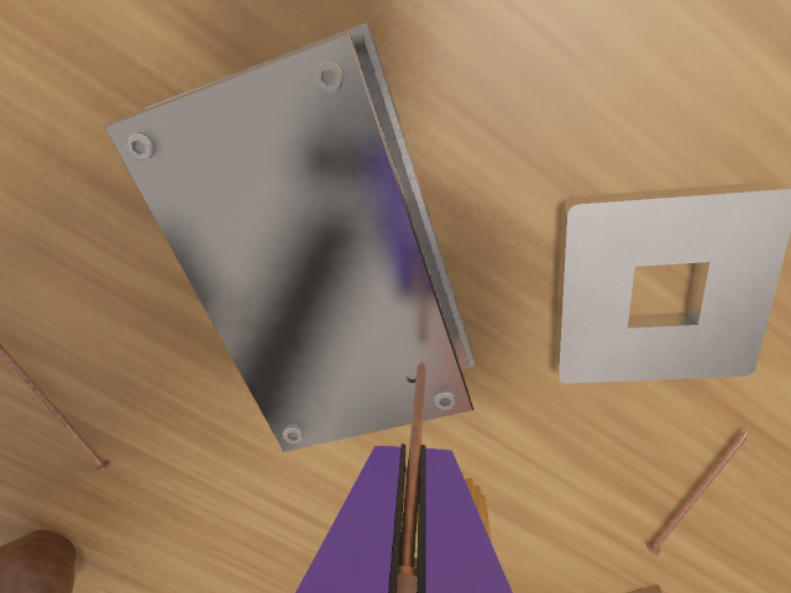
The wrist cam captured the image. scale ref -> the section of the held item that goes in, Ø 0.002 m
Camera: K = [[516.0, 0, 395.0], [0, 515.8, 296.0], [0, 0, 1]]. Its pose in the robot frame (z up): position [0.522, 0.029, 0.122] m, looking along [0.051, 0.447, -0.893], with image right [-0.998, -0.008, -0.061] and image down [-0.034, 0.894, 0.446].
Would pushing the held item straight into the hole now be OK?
No. Swing the held item's back end 4 degrees further from the camera, pivoting on its tip. Shift the held item 2.0 mm to the left and 7.0 mm further from the camera. Then slide it straight in.
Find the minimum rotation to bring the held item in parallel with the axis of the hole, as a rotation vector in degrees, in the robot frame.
[-4, -2, 0]
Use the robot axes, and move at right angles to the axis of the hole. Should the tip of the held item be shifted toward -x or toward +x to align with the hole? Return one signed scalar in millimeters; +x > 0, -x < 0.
+2.0
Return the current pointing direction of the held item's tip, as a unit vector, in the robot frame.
[-0.03, 0.07, -1.00]
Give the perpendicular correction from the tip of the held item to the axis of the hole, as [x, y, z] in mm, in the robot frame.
[2.0, 6.9, 0.0]
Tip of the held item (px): (422, 361)
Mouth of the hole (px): (412, 378)
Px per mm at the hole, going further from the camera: 3.7
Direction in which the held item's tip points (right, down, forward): [0.09, -0.39, 0.92]
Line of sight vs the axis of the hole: 36 degrees
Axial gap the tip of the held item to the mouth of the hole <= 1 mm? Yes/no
No
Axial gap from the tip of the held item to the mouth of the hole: 3.4 mm
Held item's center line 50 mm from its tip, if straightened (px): (416, 581)
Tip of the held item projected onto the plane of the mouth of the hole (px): (422, 352)
